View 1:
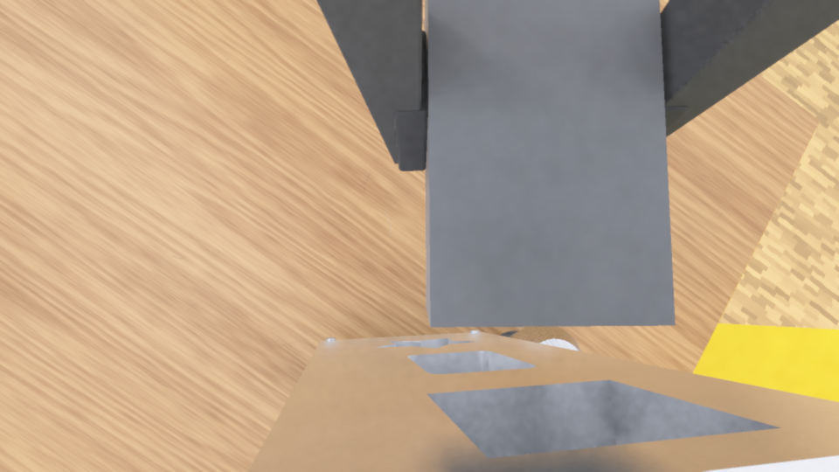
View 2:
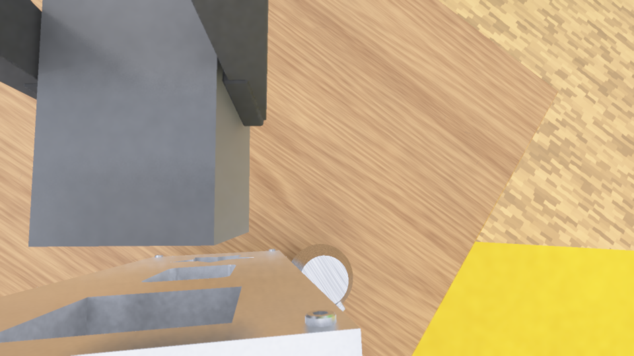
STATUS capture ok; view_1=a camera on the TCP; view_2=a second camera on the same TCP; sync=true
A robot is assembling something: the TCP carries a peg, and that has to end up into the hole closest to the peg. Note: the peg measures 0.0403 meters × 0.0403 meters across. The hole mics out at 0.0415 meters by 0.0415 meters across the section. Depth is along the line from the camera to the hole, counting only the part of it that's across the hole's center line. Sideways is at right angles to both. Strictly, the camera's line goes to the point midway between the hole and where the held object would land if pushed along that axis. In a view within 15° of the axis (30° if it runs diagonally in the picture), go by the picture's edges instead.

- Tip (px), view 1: [525, 315]
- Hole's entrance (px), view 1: [566, 407]
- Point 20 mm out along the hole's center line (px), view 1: [557, 290]
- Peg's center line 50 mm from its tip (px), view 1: [519, 81]
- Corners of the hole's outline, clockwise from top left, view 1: [426, 393], [609, 379], [781, 428], [487, 458]
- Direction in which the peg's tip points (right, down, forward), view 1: [0.01, 1.00, -0.08]
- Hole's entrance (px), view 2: [144, 307]
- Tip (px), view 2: [161, 237]
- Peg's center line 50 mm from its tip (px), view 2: [166, 61]
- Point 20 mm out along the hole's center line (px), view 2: [146, 218]
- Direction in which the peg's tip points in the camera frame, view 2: [0.01, 1.00, -0.08]
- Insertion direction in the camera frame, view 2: [0.04, 0.99, -0.14]
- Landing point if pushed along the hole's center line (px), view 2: [160, 295]
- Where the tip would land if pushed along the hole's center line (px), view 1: [530, 391]

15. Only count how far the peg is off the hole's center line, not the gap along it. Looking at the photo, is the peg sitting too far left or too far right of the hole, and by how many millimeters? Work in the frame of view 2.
Too far right, 3.5 mm

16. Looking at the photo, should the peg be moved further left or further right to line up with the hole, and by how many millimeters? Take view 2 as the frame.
Further left, 3.5 mm

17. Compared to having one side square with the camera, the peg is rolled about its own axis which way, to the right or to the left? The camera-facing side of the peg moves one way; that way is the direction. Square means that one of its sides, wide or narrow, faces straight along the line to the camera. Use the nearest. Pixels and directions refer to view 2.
Left

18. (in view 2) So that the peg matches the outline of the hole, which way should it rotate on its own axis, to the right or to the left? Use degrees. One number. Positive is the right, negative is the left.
+9.4

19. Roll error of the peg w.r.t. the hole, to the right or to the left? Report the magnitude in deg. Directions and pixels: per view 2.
Left, 9.4°

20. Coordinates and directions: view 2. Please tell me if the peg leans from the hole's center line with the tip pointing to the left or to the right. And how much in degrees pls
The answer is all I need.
Left, 0.5°

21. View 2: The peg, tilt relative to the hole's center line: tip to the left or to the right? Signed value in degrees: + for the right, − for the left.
-0.5

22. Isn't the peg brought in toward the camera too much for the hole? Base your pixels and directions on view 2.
No

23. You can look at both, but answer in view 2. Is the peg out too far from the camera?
Yes

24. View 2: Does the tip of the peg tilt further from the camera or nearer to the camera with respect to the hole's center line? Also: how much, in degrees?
Further, 4.0°

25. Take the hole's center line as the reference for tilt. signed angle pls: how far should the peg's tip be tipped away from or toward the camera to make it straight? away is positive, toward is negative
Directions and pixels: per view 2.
-4.0°

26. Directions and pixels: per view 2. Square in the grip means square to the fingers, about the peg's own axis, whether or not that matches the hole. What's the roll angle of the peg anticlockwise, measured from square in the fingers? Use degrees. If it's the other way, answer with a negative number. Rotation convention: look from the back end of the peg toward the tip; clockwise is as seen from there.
-0.3

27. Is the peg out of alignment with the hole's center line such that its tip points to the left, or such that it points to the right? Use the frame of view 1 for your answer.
Left

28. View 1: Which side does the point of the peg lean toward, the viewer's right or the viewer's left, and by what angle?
The viewer's left, 2.9°
